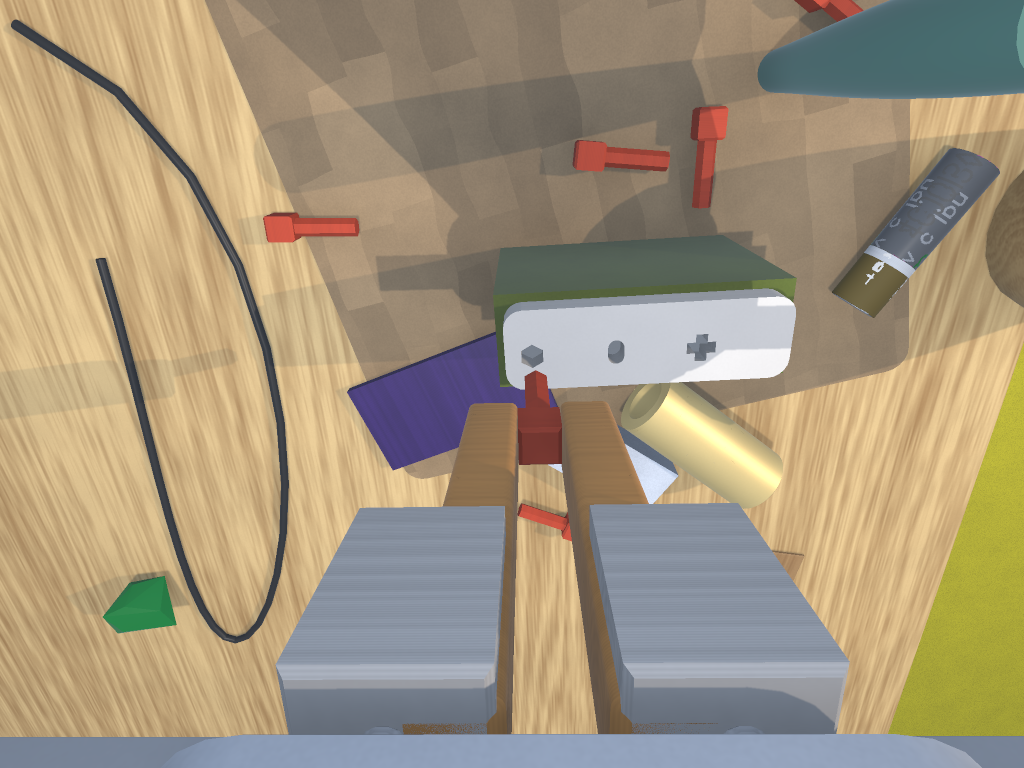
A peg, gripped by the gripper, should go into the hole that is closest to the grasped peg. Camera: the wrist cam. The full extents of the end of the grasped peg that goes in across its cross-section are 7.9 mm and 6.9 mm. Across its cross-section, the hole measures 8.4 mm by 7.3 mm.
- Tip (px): (535, 381)
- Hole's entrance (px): (532, 356)
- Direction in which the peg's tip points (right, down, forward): [0.01, -0.44, 0.90]
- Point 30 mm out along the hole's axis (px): (534, 396)
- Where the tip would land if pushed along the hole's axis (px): (534, 364)
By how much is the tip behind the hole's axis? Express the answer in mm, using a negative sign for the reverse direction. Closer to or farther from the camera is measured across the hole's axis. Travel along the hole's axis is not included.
3.0
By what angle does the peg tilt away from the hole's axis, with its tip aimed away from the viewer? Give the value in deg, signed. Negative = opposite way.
-1
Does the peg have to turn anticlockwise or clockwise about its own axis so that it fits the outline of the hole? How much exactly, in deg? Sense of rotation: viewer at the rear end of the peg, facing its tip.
Anticlockwise, 2 degrees
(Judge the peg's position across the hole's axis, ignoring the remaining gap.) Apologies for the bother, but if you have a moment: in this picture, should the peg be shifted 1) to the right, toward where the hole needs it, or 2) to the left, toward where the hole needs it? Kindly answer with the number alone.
2
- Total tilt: 1 degree
